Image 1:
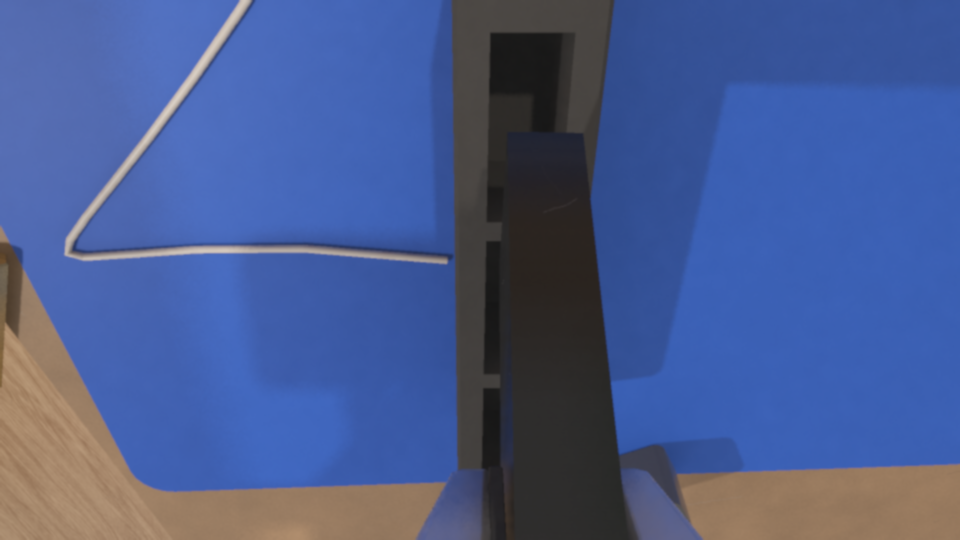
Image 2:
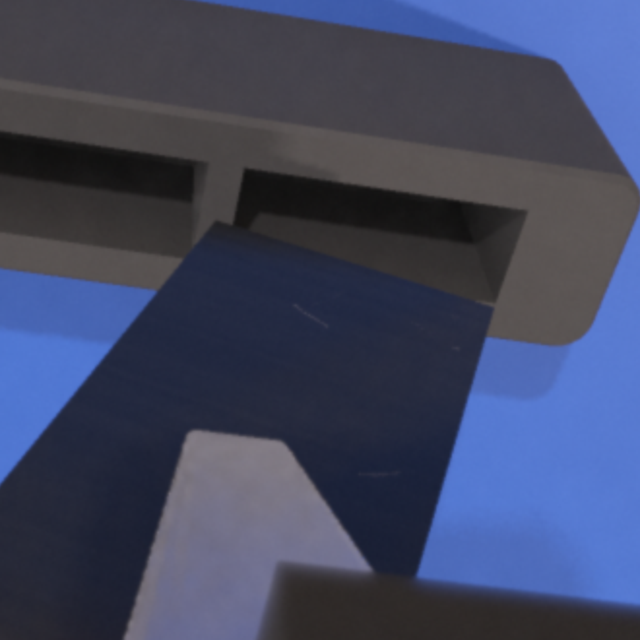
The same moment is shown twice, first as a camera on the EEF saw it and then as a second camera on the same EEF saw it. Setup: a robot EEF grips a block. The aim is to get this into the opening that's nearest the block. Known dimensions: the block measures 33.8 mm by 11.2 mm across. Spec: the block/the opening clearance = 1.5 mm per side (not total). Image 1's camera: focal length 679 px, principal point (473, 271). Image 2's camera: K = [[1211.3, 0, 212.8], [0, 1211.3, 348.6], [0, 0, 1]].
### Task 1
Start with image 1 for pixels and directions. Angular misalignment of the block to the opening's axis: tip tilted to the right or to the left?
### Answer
Right

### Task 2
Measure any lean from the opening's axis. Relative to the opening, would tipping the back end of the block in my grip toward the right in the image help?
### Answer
Yes
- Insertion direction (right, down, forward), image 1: [-0.01, -0.58, 0.81]
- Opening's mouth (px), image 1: (527, 135)
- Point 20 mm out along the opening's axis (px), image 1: (536, 188)
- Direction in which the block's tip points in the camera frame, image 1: [0.02, -0.82, 0.58]
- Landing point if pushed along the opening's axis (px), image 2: (331, 236)

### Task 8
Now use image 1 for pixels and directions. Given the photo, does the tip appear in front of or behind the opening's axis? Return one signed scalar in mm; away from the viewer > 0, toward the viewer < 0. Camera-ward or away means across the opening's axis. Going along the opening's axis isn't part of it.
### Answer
5.5

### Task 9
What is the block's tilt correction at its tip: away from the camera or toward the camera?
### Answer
The tip needs 19° away from the camera.
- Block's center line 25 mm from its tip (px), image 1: (542, 334)
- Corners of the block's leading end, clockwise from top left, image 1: (511, 132), (578, 133), (555, 262), (502, 261)
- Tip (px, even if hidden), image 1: (536, 205)
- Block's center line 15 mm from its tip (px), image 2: (310, 362)
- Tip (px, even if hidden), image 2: (342, 301)
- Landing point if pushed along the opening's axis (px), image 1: (529, 163)
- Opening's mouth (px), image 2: (374, 237)
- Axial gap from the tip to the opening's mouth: 15.6 mm
